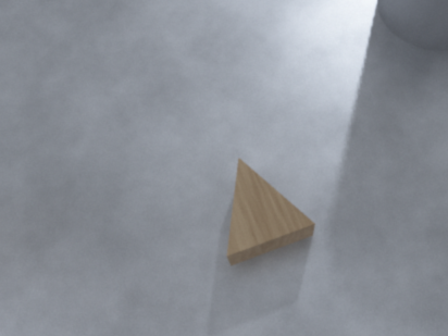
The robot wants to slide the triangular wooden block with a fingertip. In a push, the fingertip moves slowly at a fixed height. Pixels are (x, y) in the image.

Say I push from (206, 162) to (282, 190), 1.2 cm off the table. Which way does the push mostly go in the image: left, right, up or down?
right

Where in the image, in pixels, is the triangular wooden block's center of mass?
(260, 217)

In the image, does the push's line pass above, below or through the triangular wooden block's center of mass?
Above it

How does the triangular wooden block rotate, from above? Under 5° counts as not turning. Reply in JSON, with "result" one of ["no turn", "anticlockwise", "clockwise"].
{"result": "clockwise"}
